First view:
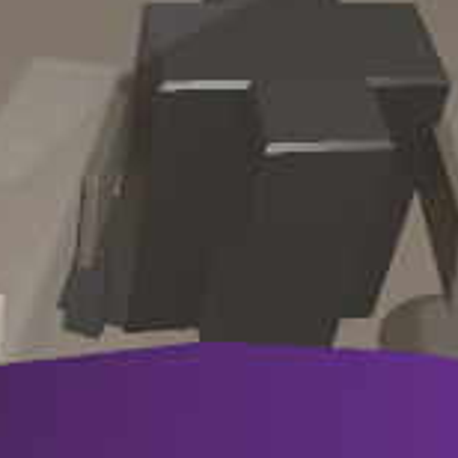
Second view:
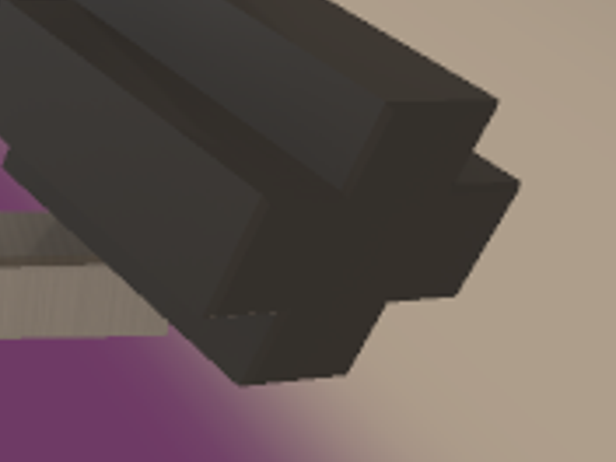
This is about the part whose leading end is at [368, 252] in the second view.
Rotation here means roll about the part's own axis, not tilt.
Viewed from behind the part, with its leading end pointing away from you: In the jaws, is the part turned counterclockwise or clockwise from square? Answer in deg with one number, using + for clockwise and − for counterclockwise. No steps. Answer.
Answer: -15
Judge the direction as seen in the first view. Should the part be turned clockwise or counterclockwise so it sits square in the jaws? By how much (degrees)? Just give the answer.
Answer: 15° clockwise
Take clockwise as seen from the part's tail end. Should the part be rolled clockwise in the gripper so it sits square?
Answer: yes
